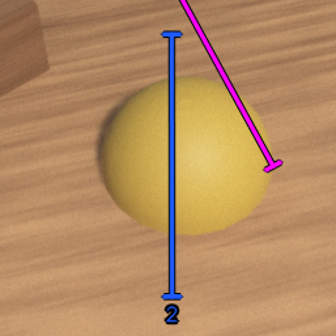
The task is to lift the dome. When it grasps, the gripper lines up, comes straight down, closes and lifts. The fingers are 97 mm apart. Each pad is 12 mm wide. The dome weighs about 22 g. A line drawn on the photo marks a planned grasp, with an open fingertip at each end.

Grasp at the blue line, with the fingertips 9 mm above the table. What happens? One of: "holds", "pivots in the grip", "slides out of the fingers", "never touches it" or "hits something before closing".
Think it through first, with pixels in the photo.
Open fingertips: (171, 34) and (172, 296)
Way in: clear.
The fingers overlap it by 17 mm from their tips.
Width at the pads: 48 mm
Once gripped, the pads press on it about 20° from head-on.
Weight: about 22 g
Center of mass: (187, 142), 4 mm horizontally from the middle of where it's gripped
The pads can hold that.
Answer: holds
